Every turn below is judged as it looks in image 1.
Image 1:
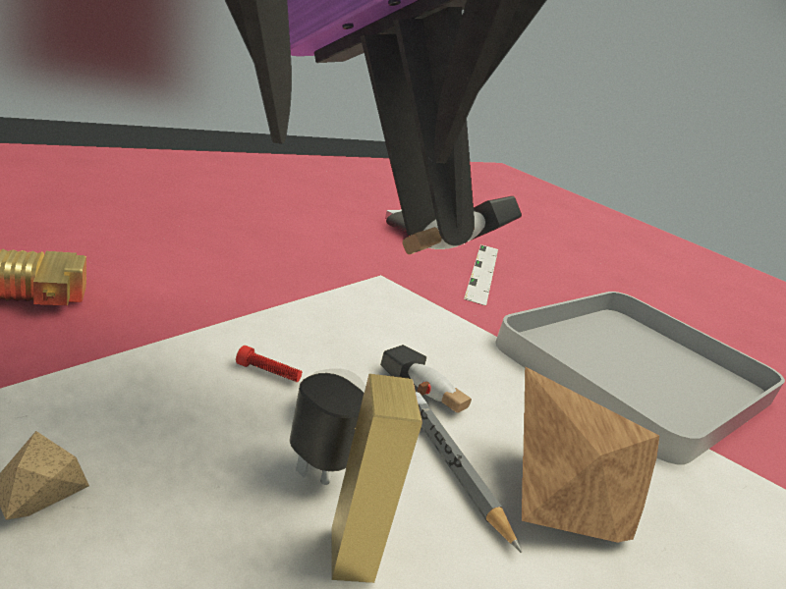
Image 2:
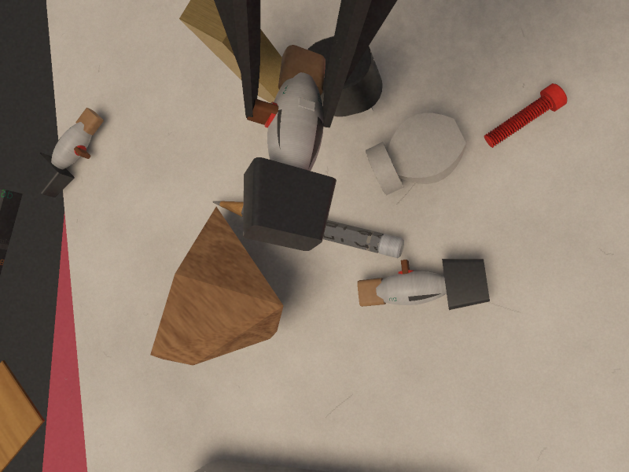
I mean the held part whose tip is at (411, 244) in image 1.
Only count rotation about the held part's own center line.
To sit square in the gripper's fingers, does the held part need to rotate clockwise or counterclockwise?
clockwise

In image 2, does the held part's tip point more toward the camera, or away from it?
away

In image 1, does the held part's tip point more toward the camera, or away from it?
toward
